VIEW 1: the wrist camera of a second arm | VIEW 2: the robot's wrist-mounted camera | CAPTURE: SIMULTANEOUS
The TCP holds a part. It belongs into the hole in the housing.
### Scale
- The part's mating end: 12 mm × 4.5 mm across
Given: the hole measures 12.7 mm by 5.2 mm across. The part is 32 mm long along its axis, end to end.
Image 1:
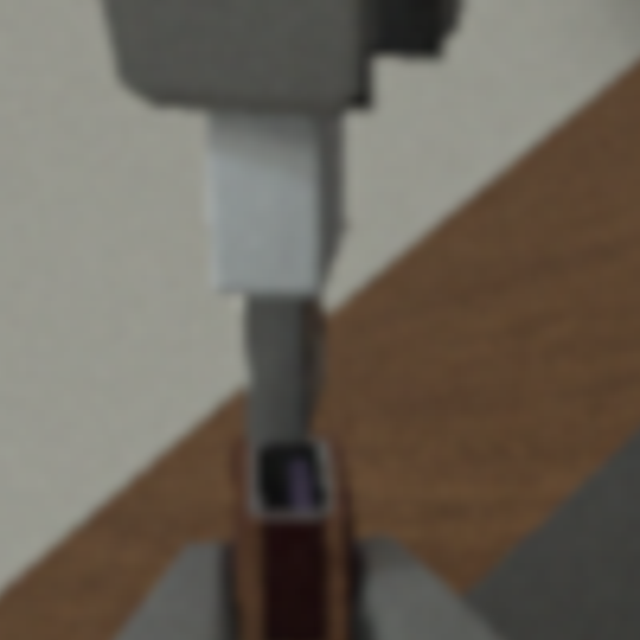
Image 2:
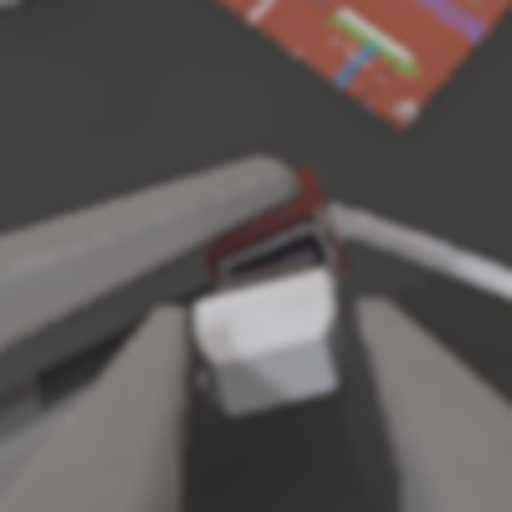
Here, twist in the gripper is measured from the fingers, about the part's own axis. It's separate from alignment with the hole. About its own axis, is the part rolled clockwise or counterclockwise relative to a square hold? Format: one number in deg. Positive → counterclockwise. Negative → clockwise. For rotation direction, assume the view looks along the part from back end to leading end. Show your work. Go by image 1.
Across its leading end, its midline runs from (258, 412) to (317, 413)
Square in the fingers, that would run from (260, 409) to (315, 416)
So it's rolled about 13° counterclockwise
Answer: 13
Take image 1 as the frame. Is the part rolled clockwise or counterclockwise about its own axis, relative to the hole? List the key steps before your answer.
Across its leading end, its midline runs from (258, 412) to (317, 413)
Matched to the hole, that would run from (258, 414) to (317, 411)
So it's rolled about 10° clockwise
Answer: clockwise
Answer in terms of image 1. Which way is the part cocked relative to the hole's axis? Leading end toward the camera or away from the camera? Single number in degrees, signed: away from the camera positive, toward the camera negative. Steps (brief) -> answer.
Leading end at (288, 412)
20 mm back along its center line: (279, 159)
If it were straight, that would be at (279, 159)
The difference has a component of 0.0 px away from the camera
At about 3.57 px/mm, that's 0.0 / 3.57 = 0.0 mm
Its back end leans asin(0.0 / 20) = 0° that way
Answer: 0
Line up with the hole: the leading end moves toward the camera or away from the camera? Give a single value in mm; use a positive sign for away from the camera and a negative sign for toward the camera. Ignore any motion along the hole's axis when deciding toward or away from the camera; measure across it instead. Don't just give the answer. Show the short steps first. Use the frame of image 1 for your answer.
Image 1: leading end at (288, 412), hole at (289, 476)
Image 2: leading end at (266, 285), hole at (278, 265)
Let g be the gap along the axis, d the offset away from image 1's camera, and s the offset to the right in image 1
s ≈ 0.0 mm
In image 1 it looks 4.9 mm out along the axis: 0.91 g + 0.42 d = 4.9
In image 2 it looks -1.8 mm across the axis (right is positive): 0.96 d + 0.27 s = -1.8
Solving: g = 6.2 mm, d = -1.9 mm
Answer: 1.9
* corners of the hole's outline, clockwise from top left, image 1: (255, 444), (318, 442), (327, 510), (258, 513)
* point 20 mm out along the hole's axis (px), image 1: (282, 233)
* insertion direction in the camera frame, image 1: [0.04, 0.87, 0.49]
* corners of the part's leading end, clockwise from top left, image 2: (214, 280), (308, 256), (317, 290), (224, 314)
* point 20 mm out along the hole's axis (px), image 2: (284, 314)
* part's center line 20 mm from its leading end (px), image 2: (271, 339)
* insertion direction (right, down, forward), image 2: [-0.02, -0.33, 0.94]
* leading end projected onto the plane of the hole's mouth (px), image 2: (264, 271)
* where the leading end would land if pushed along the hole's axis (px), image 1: (290, 486)
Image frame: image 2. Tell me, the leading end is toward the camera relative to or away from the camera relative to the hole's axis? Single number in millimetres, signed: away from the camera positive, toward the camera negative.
0.6
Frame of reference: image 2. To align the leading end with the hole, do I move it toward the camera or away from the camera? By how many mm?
0.6 mm toward
